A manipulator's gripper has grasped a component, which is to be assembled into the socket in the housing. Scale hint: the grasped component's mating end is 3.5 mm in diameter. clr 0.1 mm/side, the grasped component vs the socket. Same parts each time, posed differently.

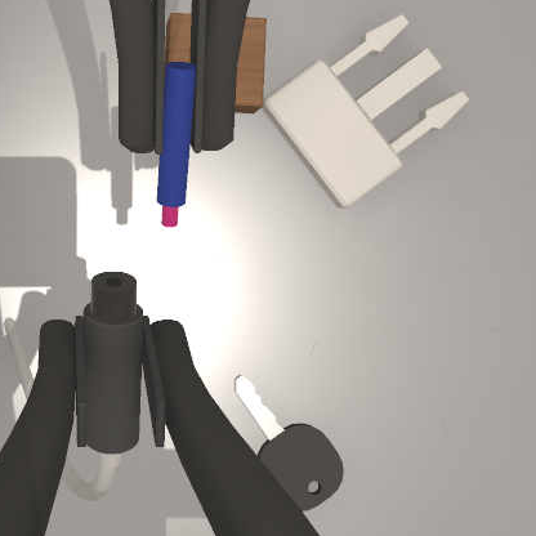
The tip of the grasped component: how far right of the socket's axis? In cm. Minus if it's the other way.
1.08
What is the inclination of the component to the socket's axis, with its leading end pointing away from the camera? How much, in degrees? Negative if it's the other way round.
-0.2
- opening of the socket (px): [114, 281]

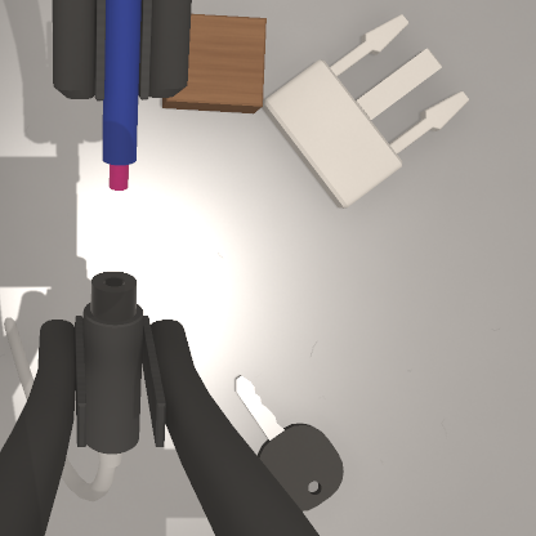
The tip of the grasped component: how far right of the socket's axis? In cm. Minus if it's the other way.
0.04
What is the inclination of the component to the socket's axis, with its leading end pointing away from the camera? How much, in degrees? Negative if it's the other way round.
-0.3
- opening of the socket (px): [114, 281]

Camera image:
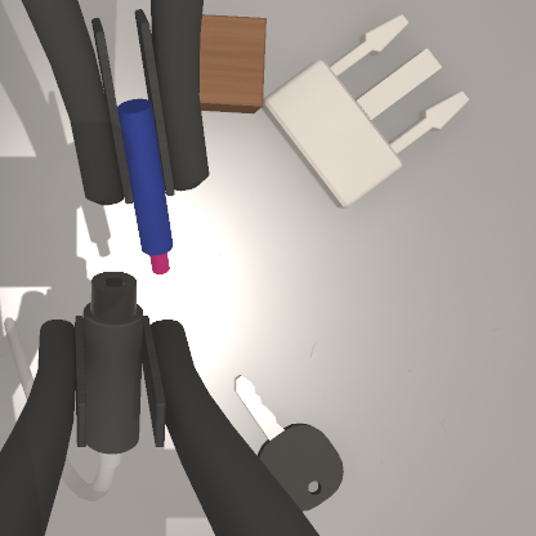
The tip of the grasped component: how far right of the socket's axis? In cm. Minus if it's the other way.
0.90
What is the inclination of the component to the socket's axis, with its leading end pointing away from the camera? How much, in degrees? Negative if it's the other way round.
7.0
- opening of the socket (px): [114, 281]

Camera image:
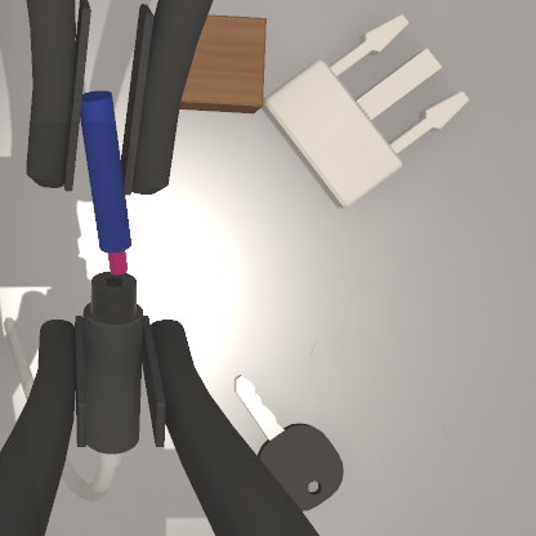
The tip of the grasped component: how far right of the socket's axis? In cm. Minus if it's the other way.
0.09
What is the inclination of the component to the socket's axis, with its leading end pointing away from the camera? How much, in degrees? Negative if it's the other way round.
0.7
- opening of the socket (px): [114, 281]

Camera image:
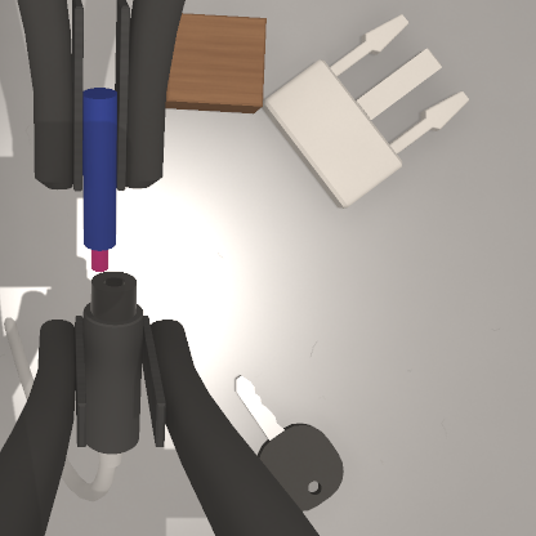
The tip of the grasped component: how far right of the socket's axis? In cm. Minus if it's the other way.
-0.28
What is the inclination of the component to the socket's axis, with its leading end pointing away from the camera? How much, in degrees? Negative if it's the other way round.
2.8
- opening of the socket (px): [114, 281]
